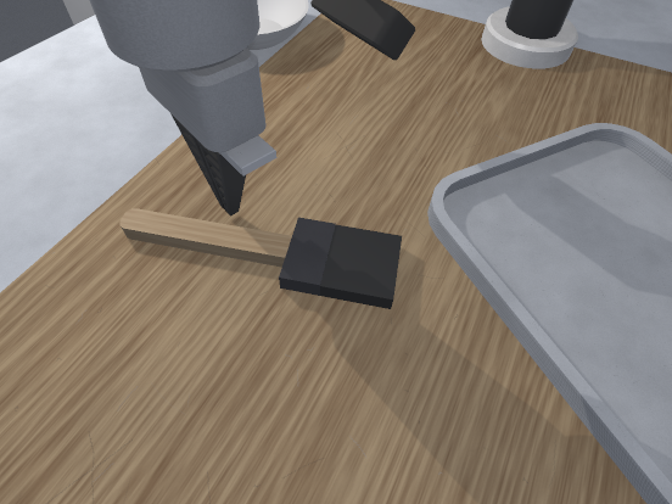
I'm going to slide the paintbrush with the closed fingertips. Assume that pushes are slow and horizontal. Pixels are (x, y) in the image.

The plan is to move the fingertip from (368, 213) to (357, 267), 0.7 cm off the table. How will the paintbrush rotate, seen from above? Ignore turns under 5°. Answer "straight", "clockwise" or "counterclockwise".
clockwise
